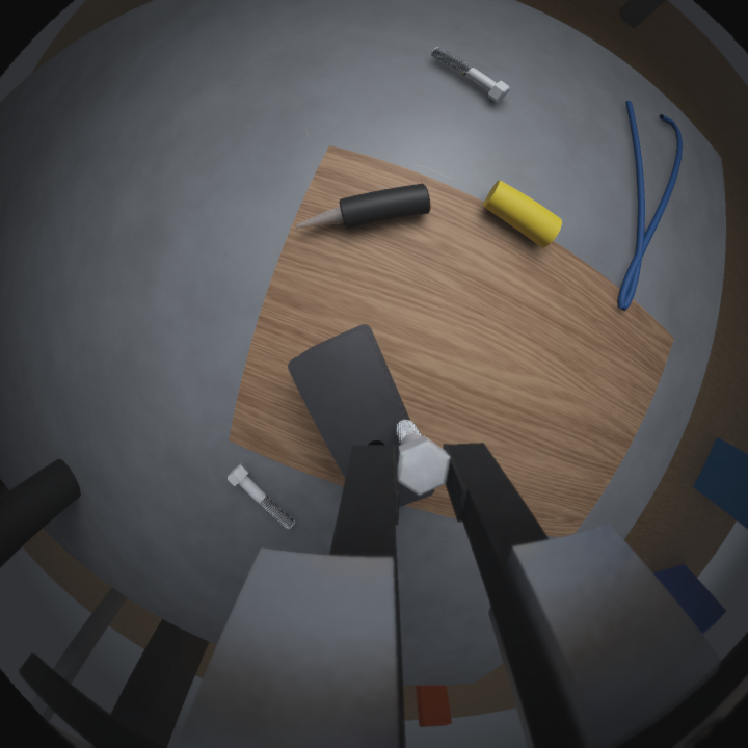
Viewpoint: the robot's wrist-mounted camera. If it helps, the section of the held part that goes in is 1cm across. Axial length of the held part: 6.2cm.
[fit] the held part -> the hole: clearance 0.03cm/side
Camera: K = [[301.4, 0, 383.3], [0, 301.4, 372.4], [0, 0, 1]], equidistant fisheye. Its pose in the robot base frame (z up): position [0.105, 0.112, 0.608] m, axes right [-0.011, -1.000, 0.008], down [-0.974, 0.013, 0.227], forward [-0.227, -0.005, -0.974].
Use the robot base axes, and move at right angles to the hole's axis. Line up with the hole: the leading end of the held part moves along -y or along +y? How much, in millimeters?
15 mm +y
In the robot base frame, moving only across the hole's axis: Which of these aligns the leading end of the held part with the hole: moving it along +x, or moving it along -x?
-x
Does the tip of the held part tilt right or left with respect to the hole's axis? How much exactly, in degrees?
1° left
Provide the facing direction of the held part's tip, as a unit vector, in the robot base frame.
[-0.21, 0.01, -0.98]
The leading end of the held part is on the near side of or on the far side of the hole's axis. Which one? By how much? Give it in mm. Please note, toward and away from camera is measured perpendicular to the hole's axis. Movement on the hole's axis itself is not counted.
13 mm to the near side
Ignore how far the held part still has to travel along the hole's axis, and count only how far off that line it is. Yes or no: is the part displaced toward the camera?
Yes
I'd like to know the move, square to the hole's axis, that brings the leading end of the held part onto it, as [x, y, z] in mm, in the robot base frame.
[-13.7, 15.0, 0.0]
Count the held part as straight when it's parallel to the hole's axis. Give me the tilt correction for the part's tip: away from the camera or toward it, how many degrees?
Toward the camera, 12°
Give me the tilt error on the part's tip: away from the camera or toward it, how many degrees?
Away from the camera, 12°
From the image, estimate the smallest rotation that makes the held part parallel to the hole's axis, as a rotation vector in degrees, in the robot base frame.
[-1, -12, 0]
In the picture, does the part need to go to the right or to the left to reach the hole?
It needs to go to the left.
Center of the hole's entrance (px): x=376, y=449
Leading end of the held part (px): x=405, y=429
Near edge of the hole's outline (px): x=375, y=440
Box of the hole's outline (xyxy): [366, 440, 386, 457]
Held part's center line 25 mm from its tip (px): x=410, y=440
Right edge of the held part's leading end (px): x=415, y=428
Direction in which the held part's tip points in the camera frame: [-0.02, -0.02, 1.00]
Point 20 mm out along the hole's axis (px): x=376, y=468
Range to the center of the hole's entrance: 16.2 cm
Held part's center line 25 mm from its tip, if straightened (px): x=410, y=452
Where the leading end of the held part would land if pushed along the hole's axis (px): x=404, y=425
